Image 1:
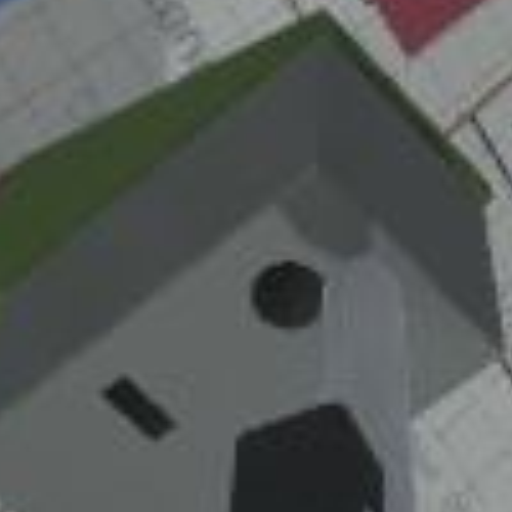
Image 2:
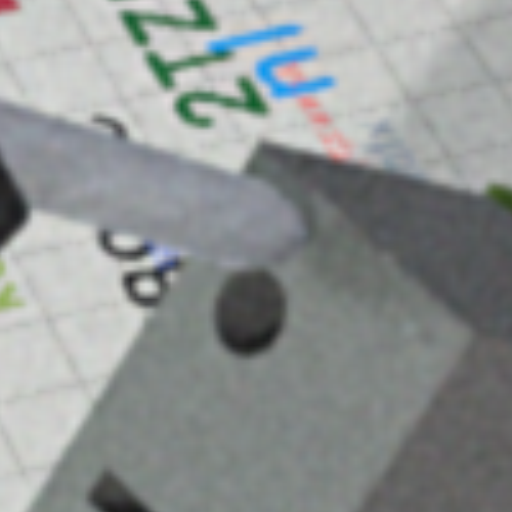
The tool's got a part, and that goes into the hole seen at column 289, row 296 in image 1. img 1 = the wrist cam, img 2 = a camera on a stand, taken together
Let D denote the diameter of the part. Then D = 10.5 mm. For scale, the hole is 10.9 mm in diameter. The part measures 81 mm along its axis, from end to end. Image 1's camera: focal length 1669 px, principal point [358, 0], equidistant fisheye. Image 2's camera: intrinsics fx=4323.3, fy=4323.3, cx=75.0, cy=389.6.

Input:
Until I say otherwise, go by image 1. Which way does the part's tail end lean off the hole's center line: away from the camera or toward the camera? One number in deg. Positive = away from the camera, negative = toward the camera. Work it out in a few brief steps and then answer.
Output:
Tip at [361, 277]
30 mm back along its center line: [363, 391]
If it were straight, that would be at [362, 401]
The difference has a component of 10.4 px toward the camera
At about 7.05 px/mm, that's 10.4 / 7.05 = 1.5 mm
Its tail end leans asin(1.5 / 30) = 3° that way, so its tip points away from the camera
Answer: -3

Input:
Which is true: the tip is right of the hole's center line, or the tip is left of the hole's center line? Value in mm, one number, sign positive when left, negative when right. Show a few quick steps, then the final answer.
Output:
Tip at [361, 277], hole at [289, 296]
Gap along the axis ≈ 5.5 mm
Pushed straight in, it lands at [361, 257]
Its miss has a component of 70.7 px right
Scale that way ≈ 7.3 px/mm
Offset = 70.7 / 7.3 = 9.7 mm
Answer: -9.7

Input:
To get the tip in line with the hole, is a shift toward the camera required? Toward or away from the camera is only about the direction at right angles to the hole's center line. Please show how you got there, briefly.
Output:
Image 1: tip at [361, 277], hole at [289, 296]
Image 2: tip at [282, 234], hole at [249, 311]
Let g be the gap along the axis, d the offset away from image 1's camera, and s the offset to the right in image 1
s ≈ 9.7 mm
In image 1 it looks -3.2 mm out along the axis: 0.5 g + 0.86 d - 0.04 s = -3.2
In image 2 it looks -1.9 mm out along the axis: 0.62 g - 0.28 d - 0.74 s = -1.9
Solving: g = 5.6 mm, d = -6.5 mm
Answer: no

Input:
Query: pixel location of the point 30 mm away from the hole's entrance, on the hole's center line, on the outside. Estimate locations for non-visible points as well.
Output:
[281, 418]

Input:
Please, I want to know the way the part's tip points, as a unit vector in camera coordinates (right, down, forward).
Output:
[-0.01, -0.29, 0.96]

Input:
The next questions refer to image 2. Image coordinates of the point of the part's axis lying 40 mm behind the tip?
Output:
[60, 167]

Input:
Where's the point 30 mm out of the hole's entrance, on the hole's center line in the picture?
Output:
[87, 279]

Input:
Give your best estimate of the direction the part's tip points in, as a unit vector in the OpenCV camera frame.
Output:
[0.64, 0.15, 0.75]

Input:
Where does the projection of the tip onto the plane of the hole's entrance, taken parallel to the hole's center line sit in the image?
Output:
[310, 240]

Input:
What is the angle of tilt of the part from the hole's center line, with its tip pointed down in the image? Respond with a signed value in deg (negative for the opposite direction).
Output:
3

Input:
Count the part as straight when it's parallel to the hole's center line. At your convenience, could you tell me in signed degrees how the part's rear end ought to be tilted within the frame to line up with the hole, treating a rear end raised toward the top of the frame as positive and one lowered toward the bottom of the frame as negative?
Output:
-3°

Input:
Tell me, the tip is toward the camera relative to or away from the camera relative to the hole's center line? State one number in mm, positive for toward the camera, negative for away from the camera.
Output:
6.6

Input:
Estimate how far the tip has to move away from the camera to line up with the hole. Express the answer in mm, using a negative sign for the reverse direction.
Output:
6.6
